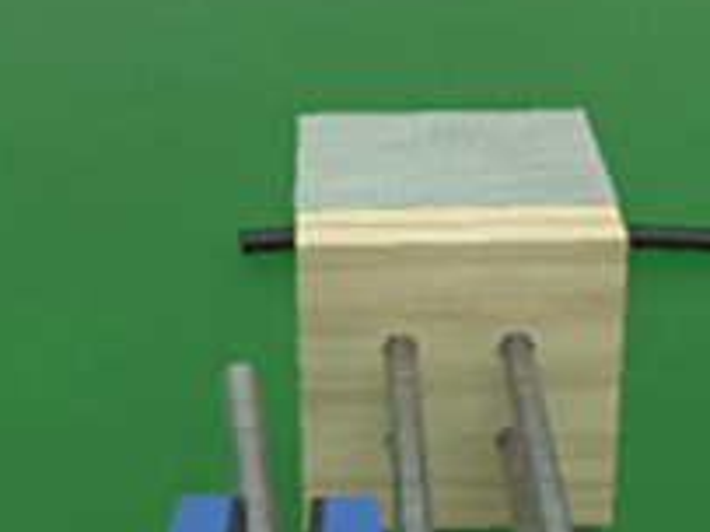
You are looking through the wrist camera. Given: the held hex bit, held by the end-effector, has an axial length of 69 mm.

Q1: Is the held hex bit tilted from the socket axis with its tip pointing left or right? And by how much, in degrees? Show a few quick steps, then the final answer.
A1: Tip at (238, 375)
20 mm back along its center line: (250, 472)
If it were straight, that would be at (229, 474)
The difference has a component of 21.2 px right
At about 9.4 px/mm, that's 21.2 / 9.4 = 2.3 mm
Its tail end leans asin(2.3 / 20) = 7° that way, so its tip points left
Answer: Left, 7 degrees
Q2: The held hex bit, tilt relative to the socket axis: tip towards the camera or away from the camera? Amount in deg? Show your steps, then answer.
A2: Tip at (238, 375)
20 mm back along its center line: (250, 472)
If it were straight, that would be at (229, 474)
The difference has a component of 0.7 px towards the camera
At about 7.9 px/mm, that's 0.7 / 7.9 = 0.1 mm
Its tail end leans asin(0.1 / 20) = 0° that way
Answer: 0 degrees
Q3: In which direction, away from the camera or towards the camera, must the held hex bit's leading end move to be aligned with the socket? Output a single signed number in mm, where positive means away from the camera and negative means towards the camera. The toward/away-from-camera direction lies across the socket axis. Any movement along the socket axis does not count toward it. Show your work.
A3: Tip at (238, 375), socket at (400, 444)
Gap along the axis ≈ 6.5 mm
Pushed straight in, it lands at (241, 346)
Its miss has a component of 97.6 px towards the camera
Scale that way ≈ 6.96 px/mm
Offset = 97.6 / 6.96 = 14.0 mm
Answer: 14.0
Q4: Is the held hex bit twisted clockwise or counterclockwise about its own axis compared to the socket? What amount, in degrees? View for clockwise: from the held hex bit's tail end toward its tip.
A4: Hard to tell from this view: probably between 9 degrees clockwise and 22 degrees counterclockwise. A closer look or another angle would help.
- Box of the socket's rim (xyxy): [382, 430, 418, 458]
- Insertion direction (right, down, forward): [-0.04, -0.37, 0.93]
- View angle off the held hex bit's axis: 31 degrees
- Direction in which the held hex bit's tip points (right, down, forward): [-0.15, -0.37, 0.92]
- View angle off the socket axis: 34 degrees
